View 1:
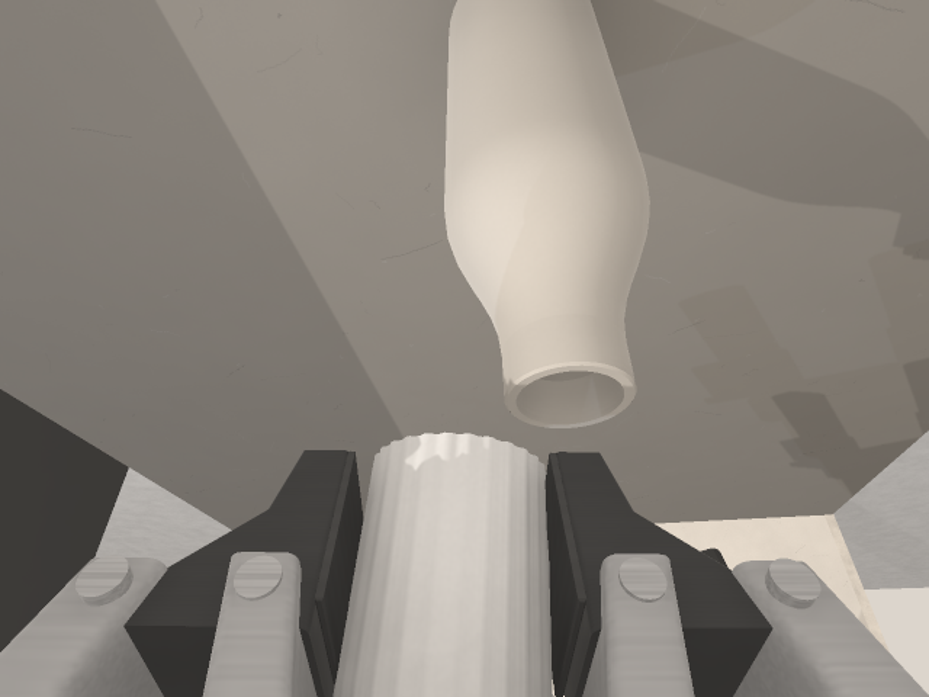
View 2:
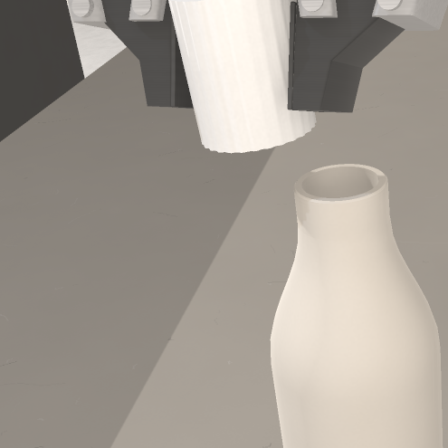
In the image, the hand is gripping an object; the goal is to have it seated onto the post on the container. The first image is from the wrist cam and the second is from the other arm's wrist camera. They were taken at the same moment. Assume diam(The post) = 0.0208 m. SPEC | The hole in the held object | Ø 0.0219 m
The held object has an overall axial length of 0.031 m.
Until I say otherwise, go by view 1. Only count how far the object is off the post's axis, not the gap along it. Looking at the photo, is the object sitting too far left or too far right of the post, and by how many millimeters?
Too far left, 17.5 mm

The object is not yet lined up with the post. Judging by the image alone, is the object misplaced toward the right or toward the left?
Toward the left

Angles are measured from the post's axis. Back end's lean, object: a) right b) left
b
